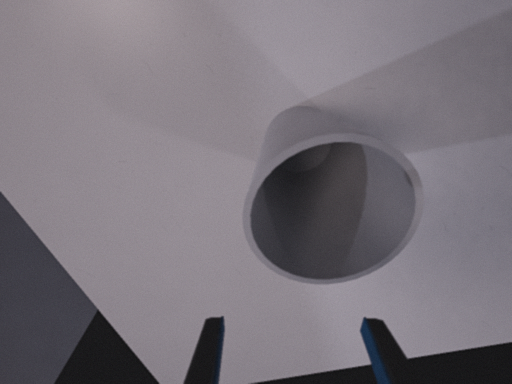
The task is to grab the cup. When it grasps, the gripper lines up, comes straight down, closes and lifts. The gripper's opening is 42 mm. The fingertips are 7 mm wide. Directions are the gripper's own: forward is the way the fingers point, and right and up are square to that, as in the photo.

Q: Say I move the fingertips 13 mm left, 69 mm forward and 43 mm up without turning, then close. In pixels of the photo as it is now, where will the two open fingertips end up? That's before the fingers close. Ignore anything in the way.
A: (207, 123) and (300, 123)

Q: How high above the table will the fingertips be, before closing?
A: 90 mm

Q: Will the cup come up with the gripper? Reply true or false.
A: false
